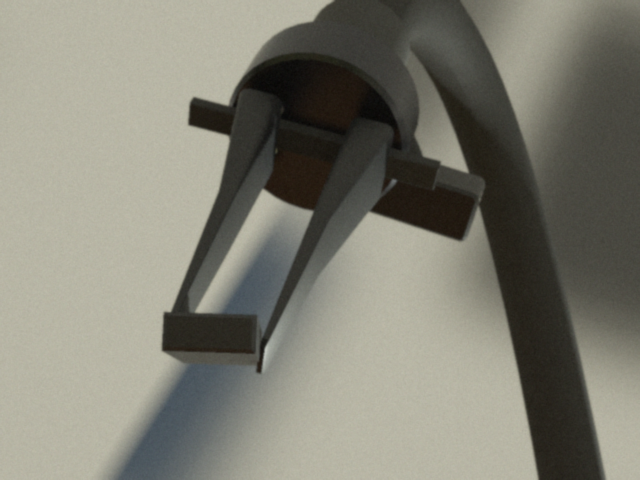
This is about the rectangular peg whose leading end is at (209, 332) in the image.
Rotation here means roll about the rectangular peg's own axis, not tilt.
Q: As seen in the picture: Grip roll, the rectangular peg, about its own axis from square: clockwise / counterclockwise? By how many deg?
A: Counterclockwise, 14.2°
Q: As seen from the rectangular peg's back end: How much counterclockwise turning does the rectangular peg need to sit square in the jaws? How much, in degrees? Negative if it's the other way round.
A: 14.2
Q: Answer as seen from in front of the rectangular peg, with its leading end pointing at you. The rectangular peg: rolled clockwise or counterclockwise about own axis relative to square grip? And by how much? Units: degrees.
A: Counterclockwise, 14.2°
